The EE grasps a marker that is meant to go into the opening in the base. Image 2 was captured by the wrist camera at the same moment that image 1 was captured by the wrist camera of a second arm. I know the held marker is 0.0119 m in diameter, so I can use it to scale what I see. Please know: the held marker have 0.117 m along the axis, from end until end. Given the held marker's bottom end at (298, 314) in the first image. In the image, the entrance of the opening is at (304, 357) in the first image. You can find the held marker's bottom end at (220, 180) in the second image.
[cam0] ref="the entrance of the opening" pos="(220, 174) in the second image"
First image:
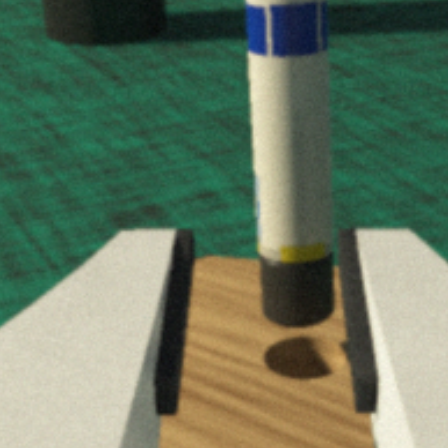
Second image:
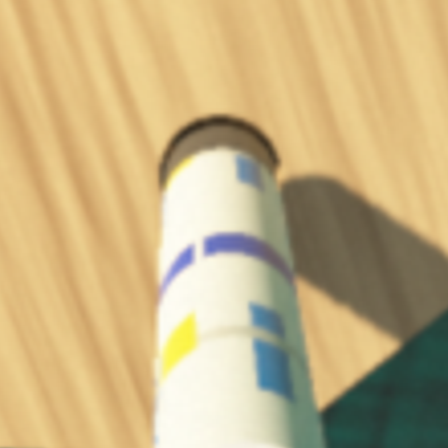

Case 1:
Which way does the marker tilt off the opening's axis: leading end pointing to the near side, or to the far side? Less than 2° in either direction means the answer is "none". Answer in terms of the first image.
Near side

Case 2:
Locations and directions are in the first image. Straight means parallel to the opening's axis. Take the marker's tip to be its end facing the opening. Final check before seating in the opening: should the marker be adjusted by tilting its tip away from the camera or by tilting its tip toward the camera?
It should be adjusted by tilting its tip 4° away from the camera.

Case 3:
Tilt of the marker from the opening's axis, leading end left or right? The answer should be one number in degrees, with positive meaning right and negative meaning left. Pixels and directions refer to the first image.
+1

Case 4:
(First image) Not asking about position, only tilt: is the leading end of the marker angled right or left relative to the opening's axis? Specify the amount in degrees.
1° right

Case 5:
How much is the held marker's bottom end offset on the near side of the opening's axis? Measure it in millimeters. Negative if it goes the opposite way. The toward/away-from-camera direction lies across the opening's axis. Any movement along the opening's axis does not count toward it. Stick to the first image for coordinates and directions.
-1.4

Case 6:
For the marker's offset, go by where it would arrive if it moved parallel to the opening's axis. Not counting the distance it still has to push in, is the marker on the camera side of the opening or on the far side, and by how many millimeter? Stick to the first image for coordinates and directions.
On the far side, 1.4 mm.
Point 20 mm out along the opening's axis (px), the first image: (303, 247)
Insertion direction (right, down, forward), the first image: [0.01, 0.91, 0.41]
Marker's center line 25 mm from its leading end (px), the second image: (225, 242)
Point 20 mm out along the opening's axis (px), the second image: (218, 235)
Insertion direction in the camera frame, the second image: [-0.03, -0.45, 0.89]
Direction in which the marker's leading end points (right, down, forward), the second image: [-0.05, -0.38, 0.92]
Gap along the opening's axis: 7.2 mm
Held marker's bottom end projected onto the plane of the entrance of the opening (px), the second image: (221, 160)
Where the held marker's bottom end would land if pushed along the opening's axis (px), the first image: (299, 352)

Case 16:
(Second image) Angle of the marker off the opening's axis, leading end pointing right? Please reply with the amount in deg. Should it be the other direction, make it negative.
-1

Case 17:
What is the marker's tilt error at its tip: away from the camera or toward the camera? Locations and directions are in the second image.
The tip is off by 4° away from the camera.

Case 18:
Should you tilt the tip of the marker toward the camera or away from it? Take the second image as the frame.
toward
